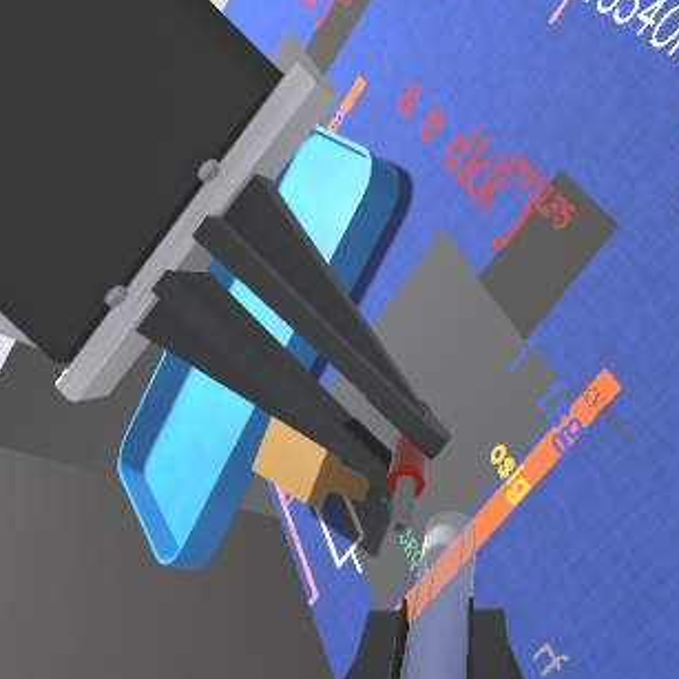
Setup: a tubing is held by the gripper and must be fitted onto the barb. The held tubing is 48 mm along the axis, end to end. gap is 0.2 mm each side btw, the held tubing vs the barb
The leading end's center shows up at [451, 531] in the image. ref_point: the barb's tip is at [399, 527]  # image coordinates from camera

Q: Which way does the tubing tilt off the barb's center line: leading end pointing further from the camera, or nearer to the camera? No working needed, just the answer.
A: nearer
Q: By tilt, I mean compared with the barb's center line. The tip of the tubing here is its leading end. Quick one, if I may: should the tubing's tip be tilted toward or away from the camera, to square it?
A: Away
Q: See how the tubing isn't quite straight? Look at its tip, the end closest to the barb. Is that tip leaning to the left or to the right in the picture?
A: Right
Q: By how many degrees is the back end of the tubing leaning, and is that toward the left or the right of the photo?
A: 3°, toward the left.
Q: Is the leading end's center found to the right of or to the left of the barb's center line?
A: right
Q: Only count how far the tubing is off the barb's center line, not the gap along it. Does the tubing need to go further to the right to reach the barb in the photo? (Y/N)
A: N
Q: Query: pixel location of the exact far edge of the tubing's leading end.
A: [449, 551]
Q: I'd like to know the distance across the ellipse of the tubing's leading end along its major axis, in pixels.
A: 50 px
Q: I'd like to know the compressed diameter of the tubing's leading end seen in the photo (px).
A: 42 px
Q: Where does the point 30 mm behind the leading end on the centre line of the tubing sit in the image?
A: [438, 638]
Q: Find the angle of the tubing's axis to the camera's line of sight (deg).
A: 33°
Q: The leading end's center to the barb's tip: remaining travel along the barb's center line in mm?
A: 1 mm
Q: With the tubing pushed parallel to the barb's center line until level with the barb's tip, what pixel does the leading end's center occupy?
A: [451, 527]
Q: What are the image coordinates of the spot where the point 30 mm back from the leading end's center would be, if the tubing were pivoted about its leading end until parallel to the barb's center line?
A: [450, 618]
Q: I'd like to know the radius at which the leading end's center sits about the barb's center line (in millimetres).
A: 10 mm
